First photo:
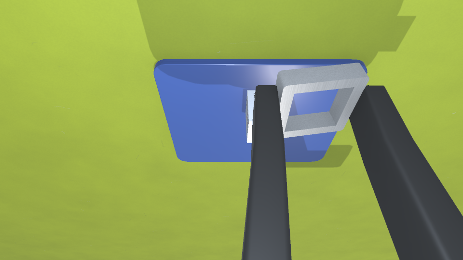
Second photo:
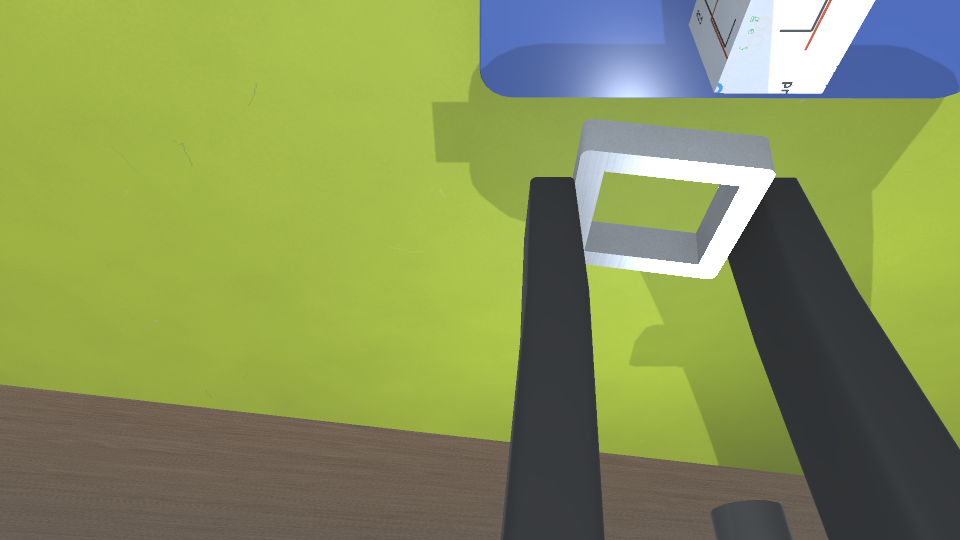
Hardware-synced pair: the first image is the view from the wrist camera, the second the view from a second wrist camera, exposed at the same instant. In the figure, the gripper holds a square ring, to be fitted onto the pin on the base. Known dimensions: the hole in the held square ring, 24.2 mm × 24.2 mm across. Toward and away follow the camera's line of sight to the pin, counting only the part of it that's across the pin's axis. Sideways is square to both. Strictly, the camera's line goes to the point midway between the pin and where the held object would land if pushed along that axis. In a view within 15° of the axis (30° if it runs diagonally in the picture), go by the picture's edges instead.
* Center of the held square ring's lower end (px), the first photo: (310, 96)
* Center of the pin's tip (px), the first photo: (266, 132)
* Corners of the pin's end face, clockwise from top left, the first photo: (248, 121), (287, 121), (281, 142), (246, 142)
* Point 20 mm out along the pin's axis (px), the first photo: (269, 165)
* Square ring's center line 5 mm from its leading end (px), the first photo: (314, 104)
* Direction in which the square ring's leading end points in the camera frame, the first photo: [-0.16, -0.79, 0.60]
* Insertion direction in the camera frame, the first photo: [-0.01, -0.81, 0.59]
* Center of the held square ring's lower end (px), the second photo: (654, 189)
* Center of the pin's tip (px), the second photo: (791, 44)
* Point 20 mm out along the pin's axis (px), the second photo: (834, 125)
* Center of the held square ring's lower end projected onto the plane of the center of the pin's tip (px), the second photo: (651, 179)
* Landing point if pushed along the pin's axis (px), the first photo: (309, 91)
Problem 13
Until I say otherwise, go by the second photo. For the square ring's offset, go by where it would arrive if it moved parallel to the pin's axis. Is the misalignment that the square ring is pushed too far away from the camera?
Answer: Yes
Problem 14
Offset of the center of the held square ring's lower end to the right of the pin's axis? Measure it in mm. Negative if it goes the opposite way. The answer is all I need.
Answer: -29.8
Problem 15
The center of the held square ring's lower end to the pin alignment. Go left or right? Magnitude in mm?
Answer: 29.8 mm right
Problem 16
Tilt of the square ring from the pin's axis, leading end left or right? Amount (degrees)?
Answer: 8° right
